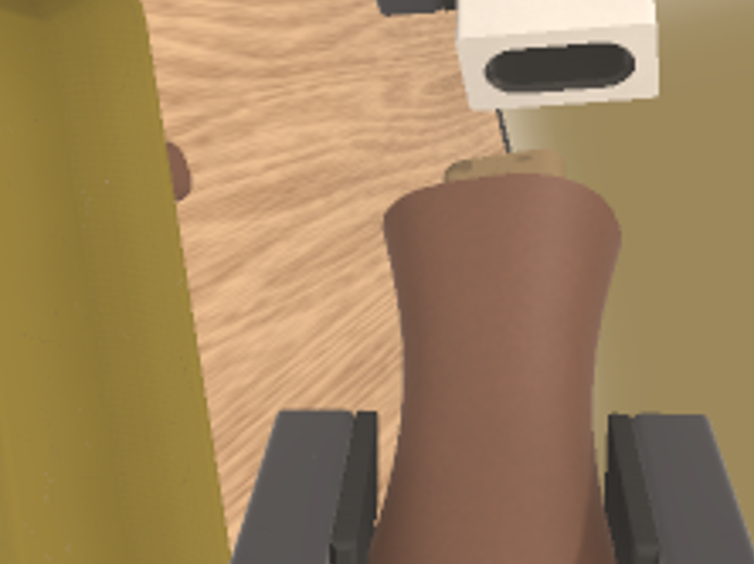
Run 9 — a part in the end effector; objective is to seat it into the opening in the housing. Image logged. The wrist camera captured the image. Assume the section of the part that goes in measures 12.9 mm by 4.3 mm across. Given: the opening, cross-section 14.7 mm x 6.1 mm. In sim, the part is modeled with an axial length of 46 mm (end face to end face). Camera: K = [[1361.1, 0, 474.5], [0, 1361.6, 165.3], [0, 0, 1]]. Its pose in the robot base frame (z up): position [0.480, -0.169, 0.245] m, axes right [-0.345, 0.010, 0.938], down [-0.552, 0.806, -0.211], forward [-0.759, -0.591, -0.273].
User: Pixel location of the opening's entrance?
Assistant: (559, 68)
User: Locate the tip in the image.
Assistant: (504, 165)
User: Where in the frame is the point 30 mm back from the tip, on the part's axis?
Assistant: (496, 438)
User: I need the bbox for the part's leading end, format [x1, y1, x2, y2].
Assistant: [447, 148, 562, 181]
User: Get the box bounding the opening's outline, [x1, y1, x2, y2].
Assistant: [491, 47, 628, 89]
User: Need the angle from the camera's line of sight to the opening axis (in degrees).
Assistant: 50 degrees
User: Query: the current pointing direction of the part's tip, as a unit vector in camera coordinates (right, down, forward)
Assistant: [0.03, -0.83, 0.56]
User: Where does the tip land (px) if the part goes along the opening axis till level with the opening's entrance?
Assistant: (504, 83)
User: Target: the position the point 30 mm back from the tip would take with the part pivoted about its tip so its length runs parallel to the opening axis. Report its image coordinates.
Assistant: (504, 434)
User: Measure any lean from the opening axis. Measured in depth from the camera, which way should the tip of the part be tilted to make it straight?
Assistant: Away from the camera
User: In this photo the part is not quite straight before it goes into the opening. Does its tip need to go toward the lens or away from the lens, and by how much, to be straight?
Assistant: Away from the lens, 2°
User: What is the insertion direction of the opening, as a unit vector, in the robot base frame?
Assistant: [0.00, -1.00, 0.02]
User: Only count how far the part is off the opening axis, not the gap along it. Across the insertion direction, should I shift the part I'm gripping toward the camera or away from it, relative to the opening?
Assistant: I should shift it toward the camera.
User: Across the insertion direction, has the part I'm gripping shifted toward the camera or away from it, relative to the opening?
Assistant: It has shifted away from the camera.
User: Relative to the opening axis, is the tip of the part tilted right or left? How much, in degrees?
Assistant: right, 1 degree
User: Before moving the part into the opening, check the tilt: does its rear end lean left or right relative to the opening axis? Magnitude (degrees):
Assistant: left, 1 degree
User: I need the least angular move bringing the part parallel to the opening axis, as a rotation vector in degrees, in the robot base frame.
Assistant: [2, 0, -1]
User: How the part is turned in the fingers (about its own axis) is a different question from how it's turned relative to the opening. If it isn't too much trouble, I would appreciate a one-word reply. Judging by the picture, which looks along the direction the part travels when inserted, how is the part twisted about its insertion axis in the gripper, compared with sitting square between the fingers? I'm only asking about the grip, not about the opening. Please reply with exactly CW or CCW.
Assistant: CCW
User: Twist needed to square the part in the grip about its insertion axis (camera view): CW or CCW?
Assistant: CW
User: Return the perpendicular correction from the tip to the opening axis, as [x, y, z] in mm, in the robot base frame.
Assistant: [0.3, 0.1, 6.4]
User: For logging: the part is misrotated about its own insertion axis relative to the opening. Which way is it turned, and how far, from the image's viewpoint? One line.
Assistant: counterclockwise 10 degrees
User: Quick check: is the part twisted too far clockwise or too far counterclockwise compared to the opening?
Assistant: counterclockwise
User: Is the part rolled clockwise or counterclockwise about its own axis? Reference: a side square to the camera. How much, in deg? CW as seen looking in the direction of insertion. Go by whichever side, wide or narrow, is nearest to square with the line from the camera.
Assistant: counterclockwise, 18 degrees
